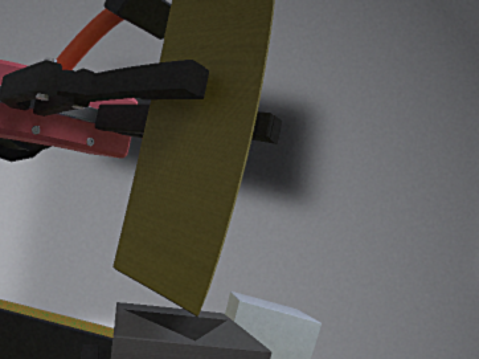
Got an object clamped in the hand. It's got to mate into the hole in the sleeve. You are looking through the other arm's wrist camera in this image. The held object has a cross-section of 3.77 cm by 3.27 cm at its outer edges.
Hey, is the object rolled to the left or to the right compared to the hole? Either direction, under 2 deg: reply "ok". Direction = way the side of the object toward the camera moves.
Right
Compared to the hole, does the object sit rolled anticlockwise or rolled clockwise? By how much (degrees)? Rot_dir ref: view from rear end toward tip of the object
12.5 deg anticlockwise
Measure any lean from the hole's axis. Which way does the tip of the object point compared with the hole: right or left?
Left
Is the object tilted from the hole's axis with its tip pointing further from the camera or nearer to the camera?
Further
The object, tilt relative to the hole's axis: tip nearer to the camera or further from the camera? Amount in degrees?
8.5 deg further
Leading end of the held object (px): [173, 289]
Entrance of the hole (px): [181, 321]
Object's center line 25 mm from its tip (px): [194, 215]
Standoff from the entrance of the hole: 10 mm
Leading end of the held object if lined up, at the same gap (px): [185, 291]
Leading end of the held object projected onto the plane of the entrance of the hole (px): [169, 320]
